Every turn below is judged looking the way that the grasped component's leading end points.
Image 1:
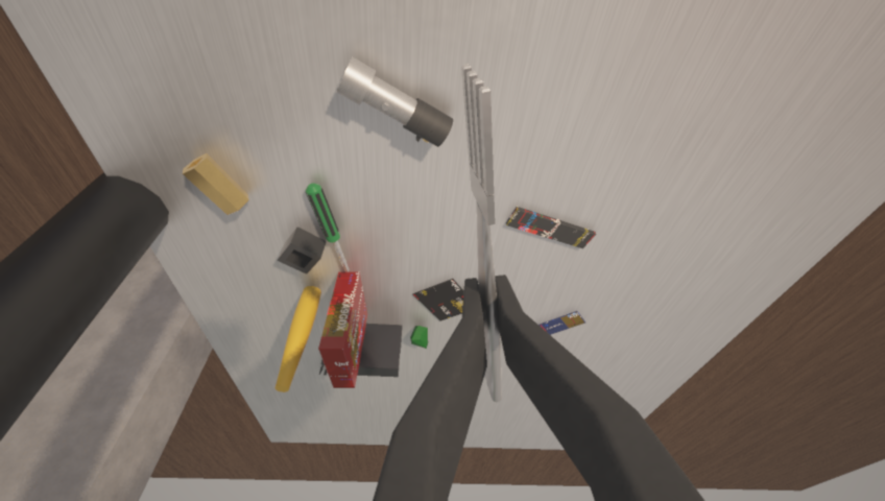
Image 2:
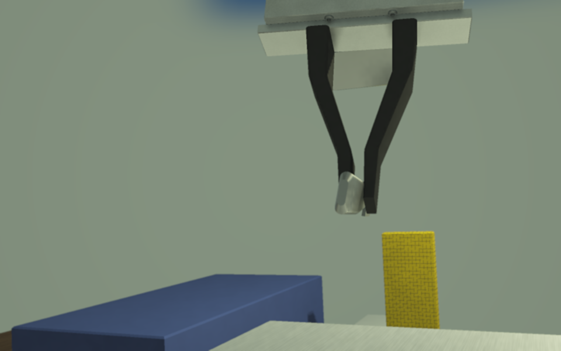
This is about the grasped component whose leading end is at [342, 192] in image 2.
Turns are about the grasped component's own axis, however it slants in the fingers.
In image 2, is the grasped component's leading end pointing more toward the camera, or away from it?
toward
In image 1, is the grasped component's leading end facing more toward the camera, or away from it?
away
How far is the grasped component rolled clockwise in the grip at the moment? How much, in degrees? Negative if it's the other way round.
-10
